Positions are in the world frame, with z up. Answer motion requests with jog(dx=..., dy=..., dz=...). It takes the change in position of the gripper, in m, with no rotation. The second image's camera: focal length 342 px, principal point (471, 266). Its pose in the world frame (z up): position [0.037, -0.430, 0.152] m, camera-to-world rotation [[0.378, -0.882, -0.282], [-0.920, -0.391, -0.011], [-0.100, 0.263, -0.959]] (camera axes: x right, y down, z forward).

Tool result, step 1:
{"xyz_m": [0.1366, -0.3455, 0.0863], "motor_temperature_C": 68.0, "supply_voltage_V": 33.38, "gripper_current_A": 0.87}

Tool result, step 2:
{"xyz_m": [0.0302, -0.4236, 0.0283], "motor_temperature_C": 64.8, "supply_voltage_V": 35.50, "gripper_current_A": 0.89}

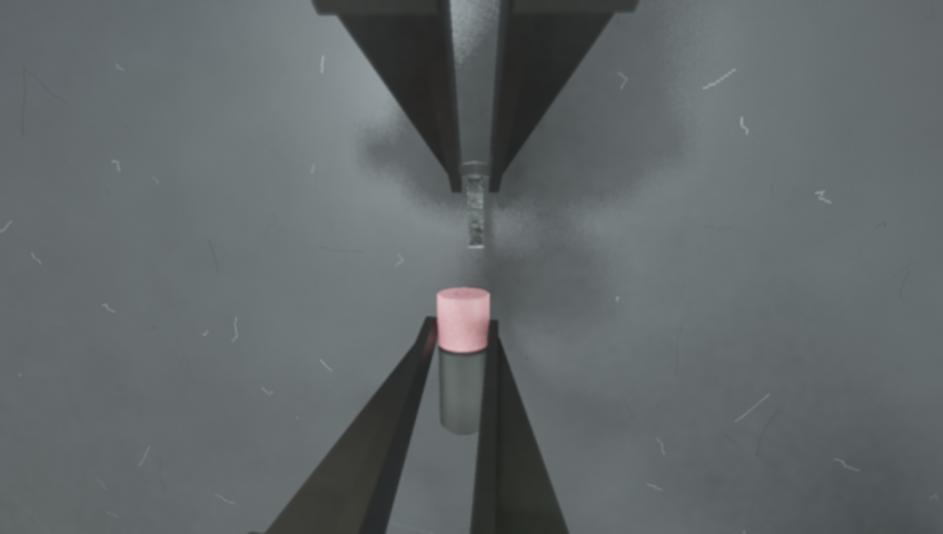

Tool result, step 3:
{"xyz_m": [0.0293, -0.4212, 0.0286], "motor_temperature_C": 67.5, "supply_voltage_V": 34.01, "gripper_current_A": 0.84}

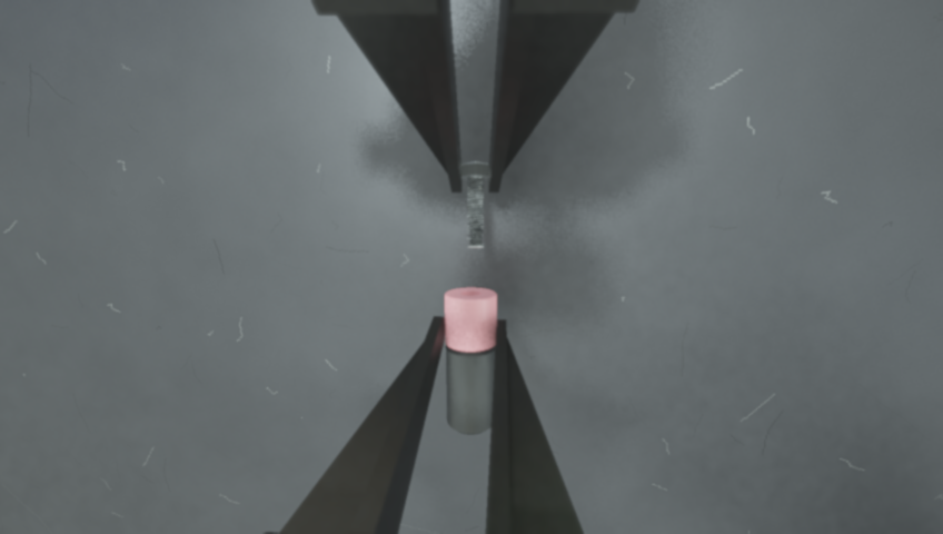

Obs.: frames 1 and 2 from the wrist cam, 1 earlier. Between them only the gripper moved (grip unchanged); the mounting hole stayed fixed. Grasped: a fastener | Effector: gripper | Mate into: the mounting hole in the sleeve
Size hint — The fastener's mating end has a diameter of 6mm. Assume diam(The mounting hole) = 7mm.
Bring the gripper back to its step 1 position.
jog(dx=0.1073, dy=0.0757, dz=0.0577)

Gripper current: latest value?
0.84 A
